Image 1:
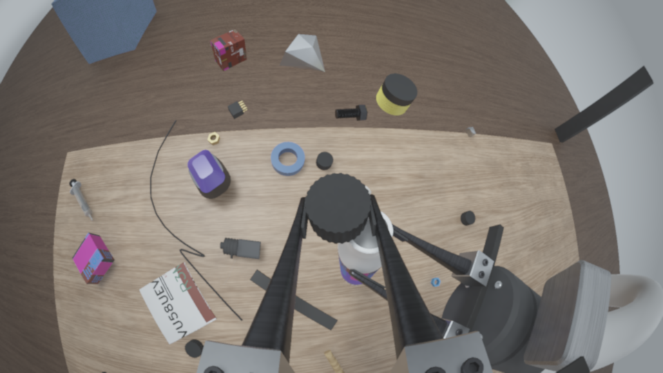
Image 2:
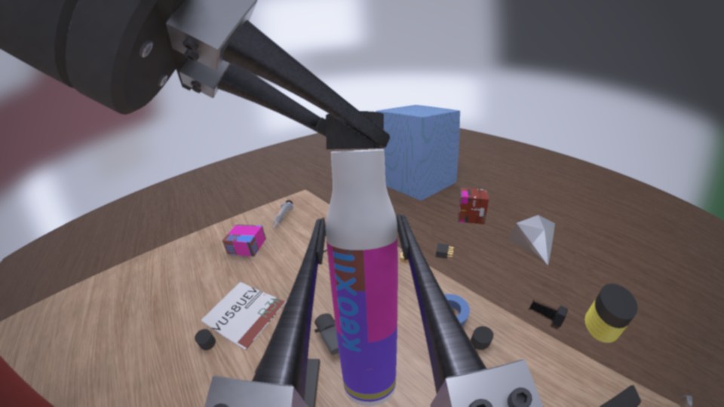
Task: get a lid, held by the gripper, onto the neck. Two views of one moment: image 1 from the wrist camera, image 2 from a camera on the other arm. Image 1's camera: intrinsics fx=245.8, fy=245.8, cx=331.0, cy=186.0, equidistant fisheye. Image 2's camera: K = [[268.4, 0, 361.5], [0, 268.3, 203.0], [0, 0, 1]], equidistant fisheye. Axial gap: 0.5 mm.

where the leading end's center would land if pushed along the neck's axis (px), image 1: (338, 216)
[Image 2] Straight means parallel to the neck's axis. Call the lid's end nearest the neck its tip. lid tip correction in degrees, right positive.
2
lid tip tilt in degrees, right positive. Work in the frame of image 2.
-2
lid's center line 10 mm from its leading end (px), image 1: (338, 205)
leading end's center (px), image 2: (355, 148)
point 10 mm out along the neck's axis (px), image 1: (372, 221)
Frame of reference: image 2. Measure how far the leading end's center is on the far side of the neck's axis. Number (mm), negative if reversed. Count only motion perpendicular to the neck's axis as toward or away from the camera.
+13.7
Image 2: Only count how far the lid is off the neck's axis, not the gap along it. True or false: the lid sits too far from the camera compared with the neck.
True
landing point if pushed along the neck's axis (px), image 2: (355, 150)
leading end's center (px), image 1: (338, 215)
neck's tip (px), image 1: (369, 229)
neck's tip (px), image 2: (357, 150)
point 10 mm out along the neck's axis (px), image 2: (356, 122)
